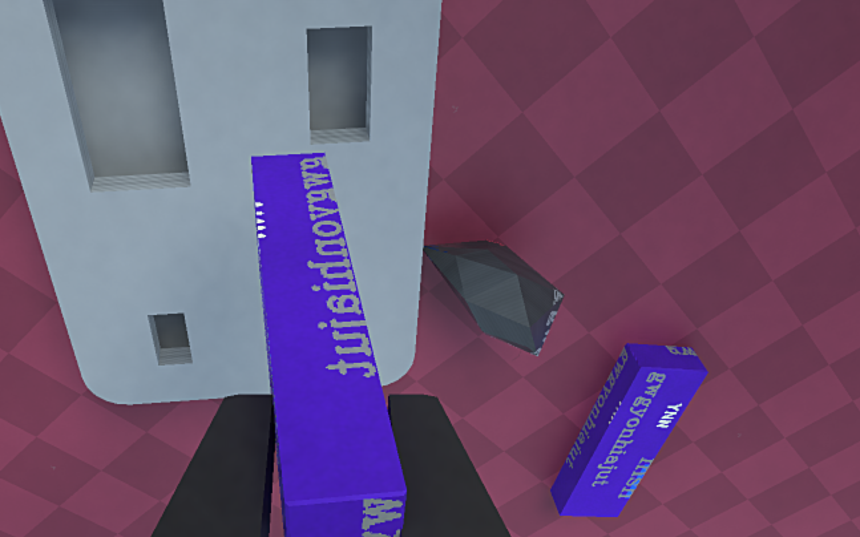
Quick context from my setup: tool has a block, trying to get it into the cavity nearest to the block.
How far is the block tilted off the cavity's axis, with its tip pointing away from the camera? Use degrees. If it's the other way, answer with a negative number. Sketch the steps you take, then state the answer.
Tip at [290, 215]
50 mm back along its center line: [326, 445]
If it were straight, that would be at [312, 440]
The difference has a component of 7.2 px away from the camera
At about 6.11 px/mm, that's 7.2 / 6.11 = 1.2 mm
Its rear end leans asin(1.2 / 50) = 1° that way, so its tip points toward the camera
=> -1
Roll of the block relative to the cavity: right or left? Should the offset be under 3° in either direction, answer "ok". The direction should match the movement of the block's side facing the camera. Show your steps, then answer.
Across its tip, its midline runs from [255, 217] to [324, 213]
Matched to the cavity, that would run from [255, 218] to [324, 212]
So it's rolled about 1° right
=> ok
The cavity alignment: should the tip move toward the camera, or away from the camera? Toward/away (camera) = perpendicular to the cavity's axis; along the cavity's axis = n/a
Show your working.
Tip at [290, 215], cavity at [339, 88]
Gap along the axis ≈ 37.6 mm
Pushed straight in, it lands at [280, 117]
Its miss has a component of 18.0 px away from the camera
Scale that way ≈ 5.12 px/mm
Offset = 18.0 / 5.12 = 3.5 mm
=> Toward
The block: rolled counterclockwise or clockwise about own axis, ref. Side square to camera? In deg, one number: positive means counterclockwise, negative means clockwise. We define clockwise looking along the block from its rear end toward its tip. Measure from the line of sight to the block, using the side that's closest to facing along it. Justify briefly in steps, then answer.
Across its tip, its midline runs from [255, 217] to [324, 213]
Square to the camera, that would run from [255, 220] to [324, 210]
So it's rolled about 6° clockwise
=> -6
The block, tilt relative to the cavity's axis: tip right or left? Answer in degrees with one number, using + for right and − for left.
-2
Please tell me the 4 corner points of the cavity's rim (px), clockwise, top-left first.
[306, 28], [372, 25], [370, 141], [310, 144]
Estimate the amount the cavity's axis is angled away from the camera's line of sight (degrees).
22
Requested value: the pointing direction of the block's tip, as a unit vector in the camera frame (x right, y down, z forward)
[-0.12, -0.69, 0.71]
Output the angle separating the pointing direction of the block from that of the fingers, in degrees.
7
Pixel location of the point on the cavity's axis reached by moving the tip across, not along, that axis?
[363, 181]
